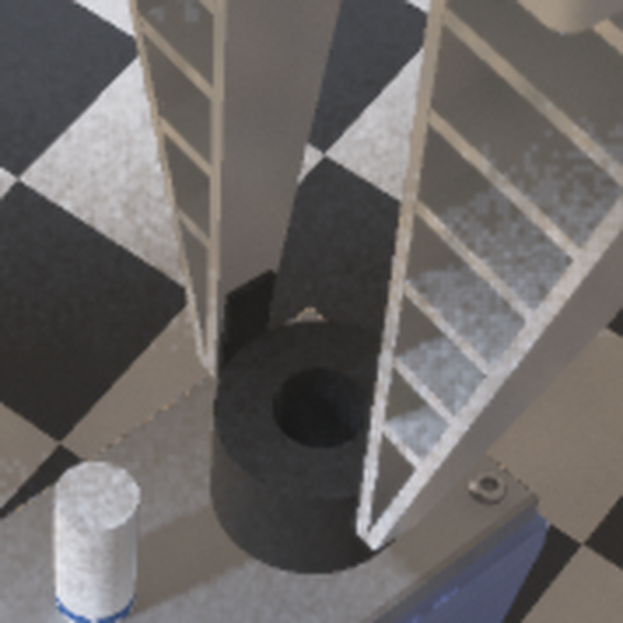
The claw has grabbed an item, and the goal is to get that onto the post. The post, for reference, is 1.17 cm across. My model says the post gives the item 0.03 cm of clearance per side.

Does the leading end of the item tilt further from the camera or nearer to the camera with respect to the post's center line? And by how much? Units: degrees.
Further, 5°

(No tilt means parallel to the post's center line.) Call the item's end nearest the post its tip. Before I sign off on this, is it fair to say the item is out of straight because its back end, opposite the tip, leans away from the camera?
No

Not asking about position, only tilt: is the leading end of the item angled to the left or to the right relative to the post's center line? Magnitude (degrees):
Right, 1°

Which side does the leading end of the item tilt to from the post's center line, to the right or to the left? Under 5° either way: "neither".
neither

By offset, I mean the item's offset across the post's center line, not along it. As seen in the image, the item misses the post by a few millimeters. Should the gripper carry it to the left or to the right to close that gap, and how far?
To the left, 29.1 mm

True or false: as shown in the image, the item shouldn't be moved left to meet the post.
False

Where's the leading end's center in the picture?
(311, 487)

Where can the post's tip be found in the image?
(96, 495)

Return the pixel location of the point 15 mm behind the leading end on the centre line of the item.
(318, 428)

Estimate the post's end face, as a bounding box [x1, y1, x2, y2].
[53, 461, 138, 530]

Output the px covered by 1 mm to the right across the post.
7.3

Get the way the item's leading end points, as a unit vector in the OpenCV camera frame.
[0.11, 0.44, 0.89]

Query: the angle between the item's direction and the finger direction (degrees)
4°

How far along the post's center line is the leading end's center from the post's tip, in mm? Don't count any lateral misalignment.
1.4 mm

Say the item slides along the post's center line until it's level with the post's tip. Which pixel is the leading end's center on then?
(310, 493)

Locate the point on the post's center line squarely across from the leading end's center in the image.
(96, 489)
